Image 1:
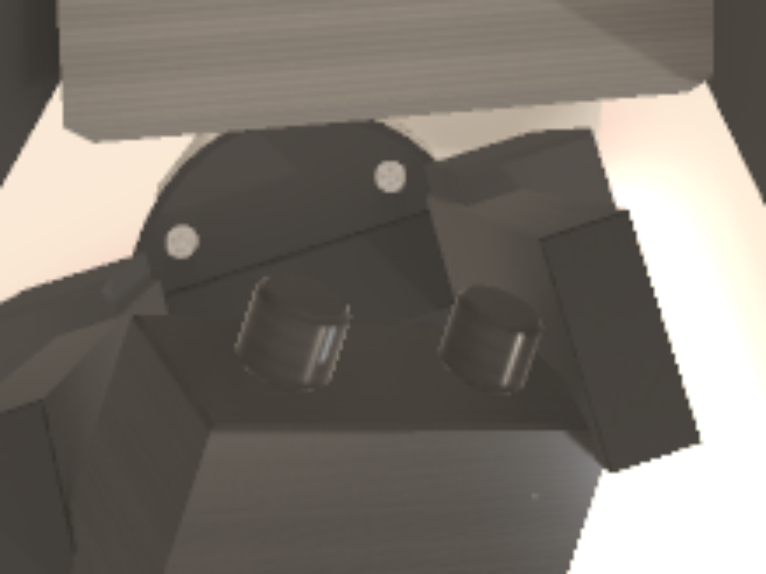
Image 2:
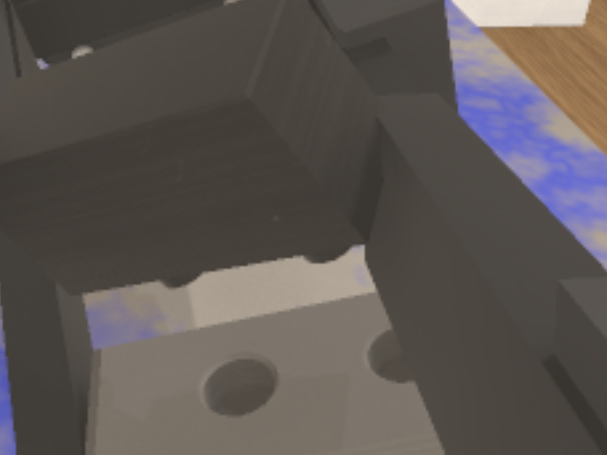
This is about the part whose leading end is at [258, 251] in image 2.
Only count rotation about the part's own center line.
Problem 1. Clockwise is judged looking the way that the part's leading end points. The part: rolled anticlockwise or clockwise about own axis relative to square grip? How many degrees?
22.3° clockwise
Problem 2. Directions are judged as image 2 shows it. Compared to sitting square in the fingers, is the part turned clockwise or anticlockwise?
clockwise
